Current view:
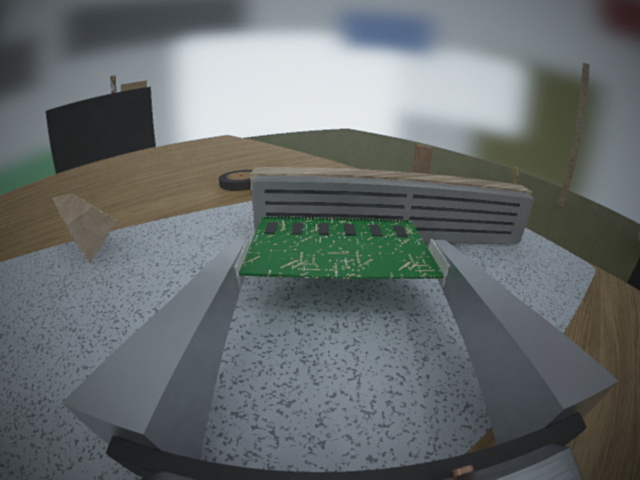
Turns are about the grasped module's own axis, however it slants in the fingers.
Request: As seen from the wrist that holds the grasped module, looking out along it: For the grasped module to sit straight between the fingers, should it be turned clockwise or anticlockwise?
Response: anticlockwise
